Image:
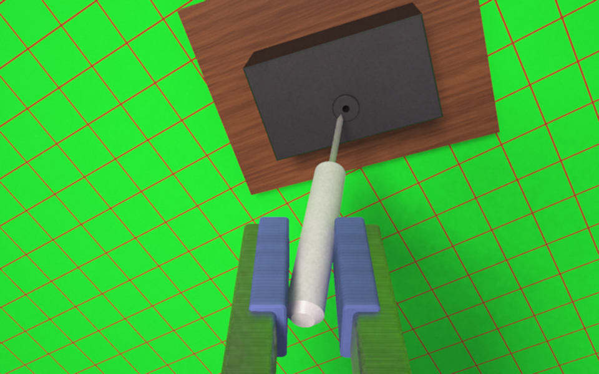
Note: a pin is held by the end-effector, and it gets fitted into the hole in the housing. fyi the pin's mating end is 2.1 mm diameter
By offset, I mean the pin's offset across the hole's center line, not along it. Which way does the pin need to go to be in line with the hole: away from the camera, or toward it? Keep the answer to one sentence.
It needs to go toward the camera.

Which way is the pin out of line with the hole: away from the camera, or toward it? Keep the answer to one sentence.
It is out of line away from the camera.

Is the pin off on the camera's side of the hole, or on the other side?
the other side

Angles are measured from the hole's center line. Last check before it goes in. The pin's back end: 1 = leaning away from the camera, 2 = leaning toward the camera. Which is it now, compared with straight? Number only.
1

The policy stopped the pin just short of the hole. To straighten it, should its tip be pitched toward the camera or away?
Its tip should be pitched away from the camera.

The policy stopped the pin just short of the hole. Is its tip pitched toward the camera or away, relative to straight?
Its tip is pitched toward the camera.

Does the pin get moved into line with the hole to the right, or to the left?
right

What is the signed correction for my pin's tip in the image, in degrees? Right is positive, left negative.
-6°

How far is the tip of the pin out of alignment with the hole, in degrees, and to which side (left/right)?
6 degrees, right

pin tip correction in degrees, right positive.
-6
